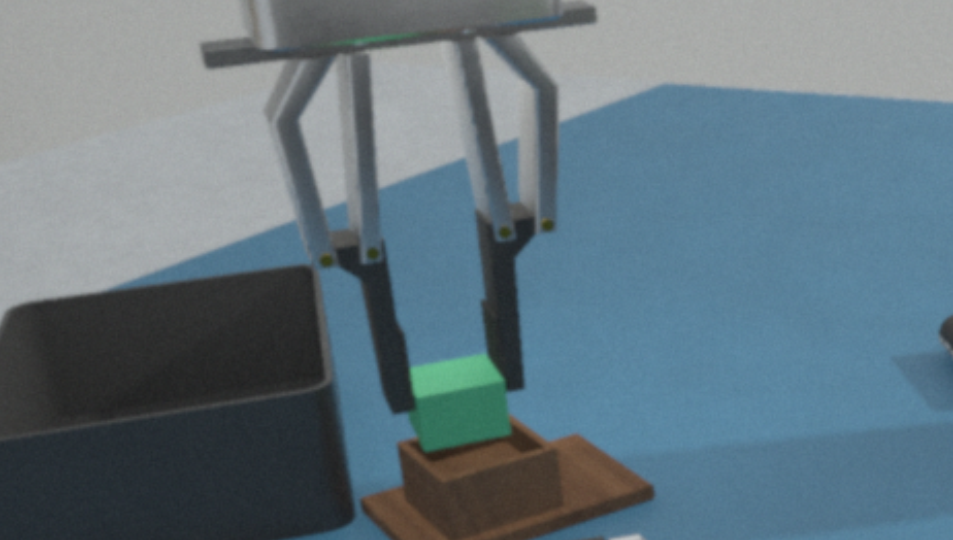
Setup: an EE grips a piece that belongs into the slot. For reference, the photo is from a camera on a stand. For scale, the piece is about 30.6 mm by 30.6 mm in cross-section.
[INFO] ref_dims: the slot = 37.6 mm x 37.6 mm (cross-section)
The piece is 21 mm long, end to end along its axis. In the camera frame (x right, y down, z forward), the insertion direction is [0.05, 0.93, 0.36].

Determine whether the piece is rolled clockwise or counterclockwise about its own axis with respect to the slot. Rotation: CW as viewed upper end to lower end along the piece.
Clockwise
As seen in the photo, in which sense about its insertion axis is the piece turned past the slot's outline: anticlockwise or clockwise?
clockwise
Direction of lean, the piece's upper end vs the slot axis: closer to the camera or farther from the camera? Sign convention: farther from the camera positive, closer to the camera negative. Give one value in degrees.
0
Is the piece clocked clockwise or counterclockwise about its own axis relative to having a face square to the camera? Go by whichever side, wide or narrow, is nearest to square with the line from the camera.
Counterclockwise
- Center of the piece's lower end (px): (459, 427)
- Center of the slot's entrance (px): (475, 445)
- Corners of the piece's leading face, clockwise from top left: (409, 421), (492, 405), (511, 434), (424, 452)
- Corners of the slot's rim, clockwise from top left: (407, 443), (502, 416), (545, 447), (447, 476)
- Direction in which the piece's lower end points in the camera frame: [0.05, 0.93, 0.36]
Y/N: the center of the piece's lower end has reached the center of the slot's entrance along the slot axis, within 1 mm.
No
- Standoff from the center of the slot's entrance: 8.8 mm
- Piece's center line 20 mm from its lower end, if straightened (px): (452, 376)
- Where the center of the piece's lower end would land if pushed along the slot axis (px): (462, 450)
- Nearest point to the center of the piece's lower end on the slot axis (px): (472, 423)
